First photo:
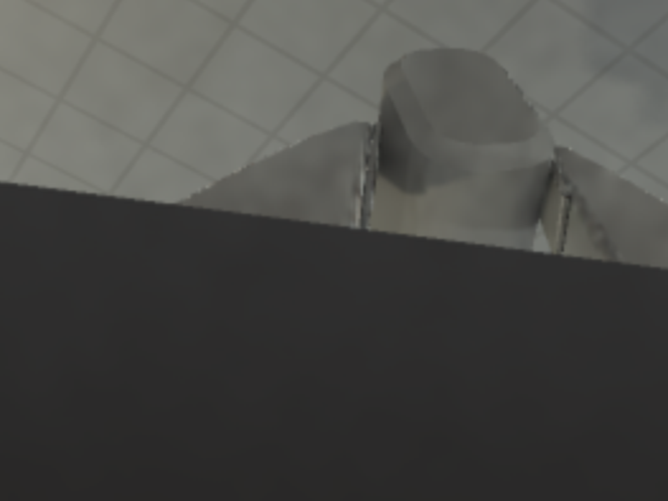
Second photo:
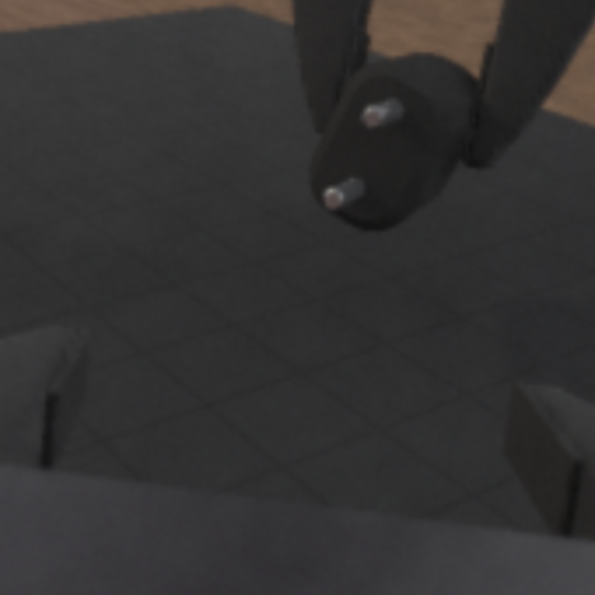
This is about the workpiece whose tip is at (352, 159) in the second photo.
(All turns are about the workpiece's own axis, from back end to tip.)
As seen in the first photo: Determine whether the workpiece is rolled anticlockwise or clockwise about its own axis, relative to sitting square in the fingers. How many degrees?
Anticlockwise, 18°
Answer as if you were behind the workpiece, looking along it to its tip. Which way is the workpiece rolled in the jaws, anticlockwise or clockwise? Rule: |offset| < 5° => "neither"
Anticlockwise
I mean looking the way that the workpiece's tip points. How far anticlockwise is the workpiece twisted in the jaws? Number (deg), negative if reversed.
18
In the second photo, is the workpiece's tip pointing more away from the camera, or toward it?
Toward
